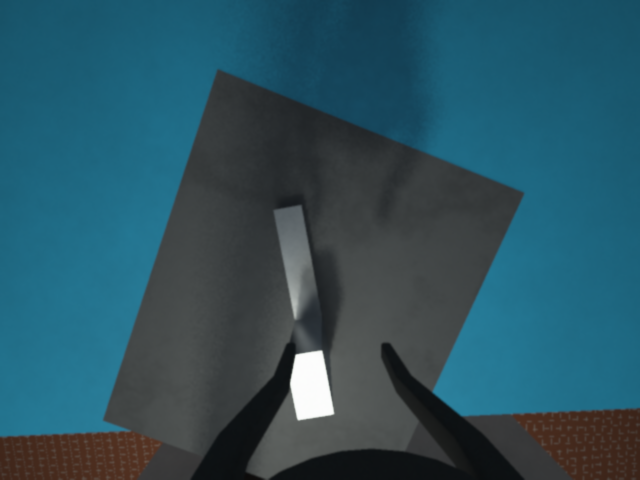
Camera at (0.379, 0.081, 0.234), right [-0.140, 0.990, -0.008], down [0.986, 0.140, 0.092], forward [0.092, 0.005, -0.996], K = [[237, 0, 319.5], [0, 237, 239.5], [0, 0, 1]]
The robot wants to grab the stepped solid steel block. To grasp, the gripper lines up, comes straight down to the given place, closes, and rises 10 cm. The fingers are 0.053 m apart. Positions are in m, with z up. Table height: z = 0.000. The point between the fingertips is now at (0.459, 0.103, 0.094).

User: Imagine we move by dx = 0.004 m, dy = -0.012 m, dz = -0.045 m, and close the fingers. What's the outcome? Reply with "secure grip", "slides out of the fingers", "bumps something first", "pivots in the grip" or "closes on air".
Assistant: closes on air
